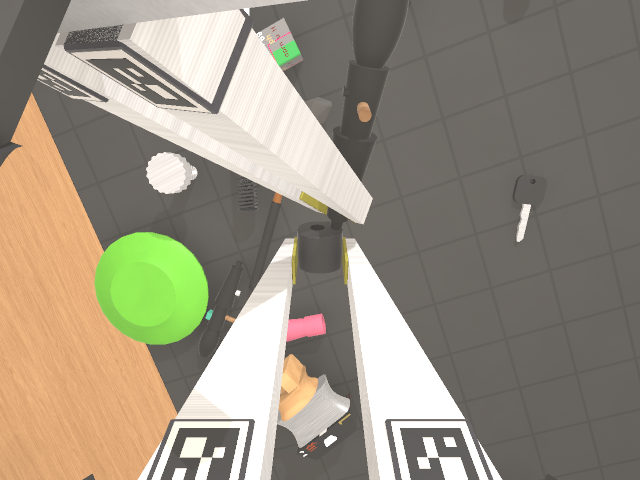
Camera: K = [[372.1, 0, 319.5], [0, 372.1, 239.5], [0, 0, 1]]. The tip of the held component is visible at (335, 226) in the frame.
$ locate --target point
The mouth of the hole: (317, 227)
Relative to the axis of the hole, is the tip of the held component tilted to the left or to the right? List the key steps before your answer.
Tip at (335, 226)
50 mm back along its center line: (361, 102)
If it were straight, that would be at (338, 96)
The difference has a component of 21.8 px to the right
At about 2.9 px/mm, that's 21.8 / 2.9 = 7.5 mm
Its tail end leans asin(7.5 / 50) = 9° that way, so its tip points to the left
Answer: Left
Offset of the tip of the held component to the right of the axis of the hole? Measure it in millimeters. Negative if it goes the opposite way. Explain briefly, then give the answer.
Tip at (335, 226), hole at (317, 227)
Gap along the axis ≈ 0.7 mm
Pushed straight in, it lands at (335, 228)
Its miss has a component of 18.6 px to the right
Scale that way ≈ 2.42 px/mm
Offset = 18.6 / 2.42 = 7.7 mm
Answer: +7.7
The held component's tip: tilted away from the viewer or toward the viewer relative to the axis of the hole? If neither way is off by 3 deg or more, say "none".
Away
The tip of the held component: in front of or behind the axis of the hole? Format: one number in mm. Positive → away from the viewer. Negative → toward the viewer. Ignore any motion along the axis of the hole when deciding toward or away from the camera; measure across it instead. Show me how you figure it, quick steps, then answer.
Tip at (335, 226), hole at (317, 227)
Gap along the axis ≈ 0.7 mm
Pushed straight in, it lands at (335, 228)
Its miss has a component of 0.7 px toward the viewer
Scale that way ≈ 0.94 px/mm
Offset = 0.7 / 0.94 = 0.7 mm
Answer: -0.7
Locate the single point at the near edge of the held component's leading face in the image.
(335, 230)
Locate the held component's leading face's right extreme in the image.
(342, 227)
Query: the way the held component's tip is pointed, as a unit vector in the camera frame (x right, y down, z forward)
[-0.15, 0.81, 0.57]
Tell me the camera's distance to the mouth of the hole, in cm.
15.4 cm
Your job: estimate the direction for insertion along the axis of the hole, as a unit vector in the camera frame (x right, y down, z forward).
[0.00, 0.91, 0.42]
